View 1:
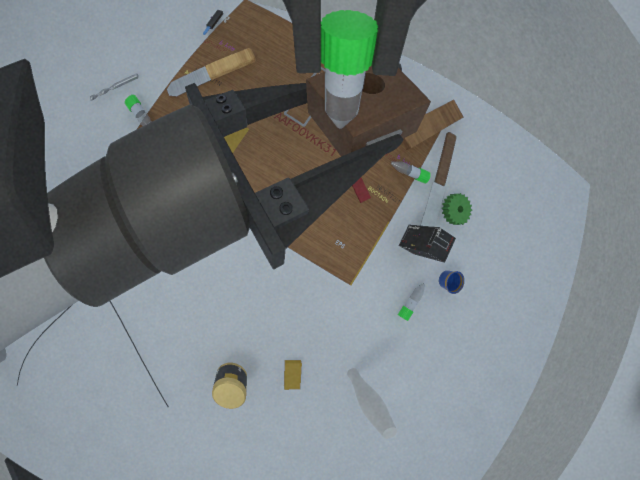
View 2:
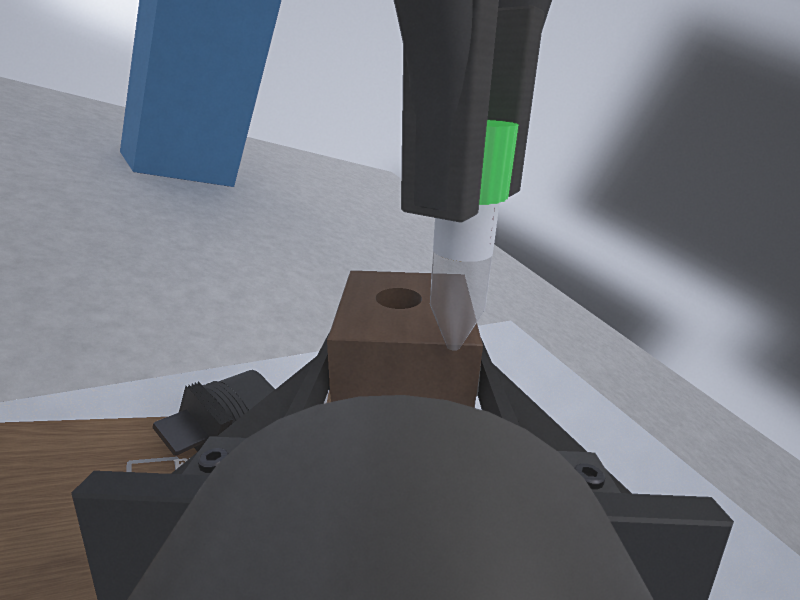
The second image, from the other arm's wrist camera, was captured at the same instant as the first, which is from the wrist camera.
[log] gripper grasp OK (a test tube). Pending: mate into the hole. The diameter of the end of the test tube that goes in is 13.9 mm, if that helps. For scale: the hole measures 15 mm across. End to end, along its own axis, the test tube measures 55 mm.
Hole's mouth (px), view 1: x=370, y=83
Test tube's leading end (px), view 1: x=340, y=125
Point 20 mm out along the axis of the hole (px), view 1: x=375, y=53
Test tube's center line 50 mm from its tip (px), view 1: x=348, y=36
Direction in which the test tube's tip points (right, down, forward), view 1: [0.00, 0.26, 0.97]
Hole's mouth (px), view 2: x=398, y=297
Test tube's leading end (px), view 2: x=453, y=346
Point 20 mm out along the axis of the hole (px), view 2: x=400, y=238
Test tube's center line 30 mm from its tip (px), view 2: x=463, y=238
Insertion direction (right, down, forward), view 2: [-0.03, 0.89, 0.45]
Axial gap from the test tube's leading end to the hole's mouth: 0.1 mm
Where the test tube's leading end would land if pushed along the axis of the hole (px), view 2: x=453, y=347
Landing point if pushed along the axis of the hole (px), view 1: x=340, y=125
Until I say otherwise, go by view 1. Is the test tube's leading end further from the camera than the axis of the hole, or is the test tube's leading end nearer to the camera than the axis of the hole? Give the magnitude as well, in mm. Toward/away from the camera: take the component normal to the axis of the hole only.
Nearer, 29.8 mm
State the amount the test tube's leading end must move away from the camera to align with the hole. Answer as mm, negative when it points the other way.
+29.8
